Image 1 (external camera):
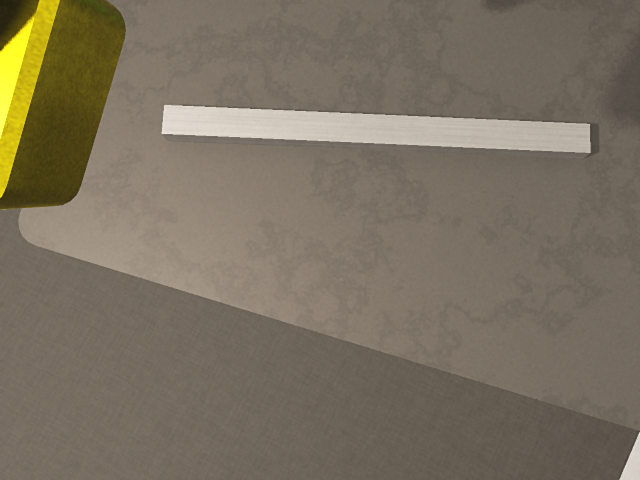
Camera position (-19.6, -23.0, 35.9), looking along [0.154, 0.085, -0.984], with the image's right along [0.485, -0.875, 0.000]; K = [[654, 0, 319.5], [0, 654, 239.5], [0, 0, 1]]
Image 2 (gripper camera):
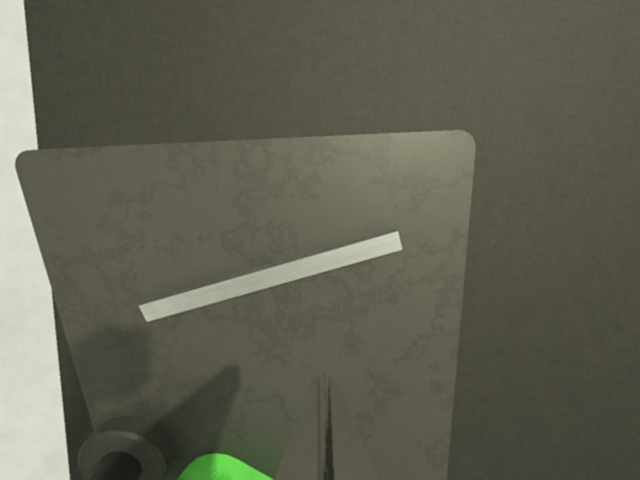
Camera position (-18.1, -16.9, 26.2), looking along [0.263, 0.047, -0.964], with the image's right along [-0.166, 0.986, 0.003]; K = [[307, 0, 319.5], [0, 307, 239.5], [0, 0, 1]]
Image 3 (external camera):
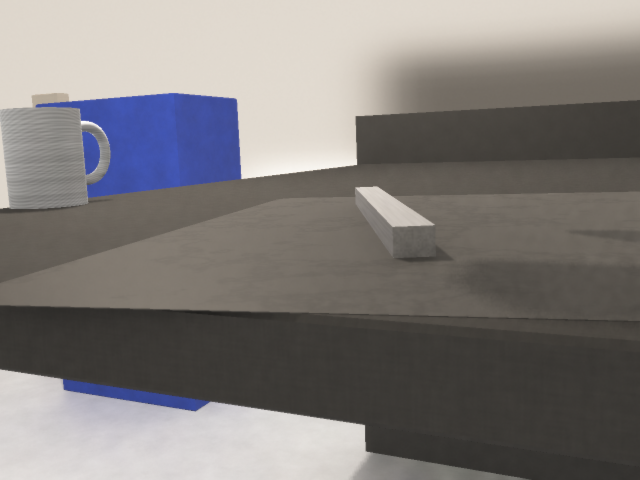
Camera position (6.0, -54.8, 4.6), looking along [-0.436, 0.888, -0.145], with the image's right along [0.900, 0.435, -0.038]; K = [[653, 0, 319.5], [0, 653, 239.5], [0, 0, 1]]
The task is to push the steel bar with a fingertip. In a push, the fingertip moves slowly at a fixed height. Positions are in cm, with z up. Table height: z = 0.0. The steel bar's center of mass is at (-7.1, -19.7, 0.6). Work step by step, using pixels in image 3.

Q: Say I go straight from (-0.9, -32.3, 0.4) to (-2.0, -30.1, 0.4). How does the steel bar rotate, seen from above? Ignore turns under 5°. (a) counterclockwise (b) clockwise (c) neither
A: Center of mass: (382, 211)
Path: (423, 256) to (413, 245)
The line of the push goes through the center of mass.
That leaves almost no lever to turn it.
Answer: c
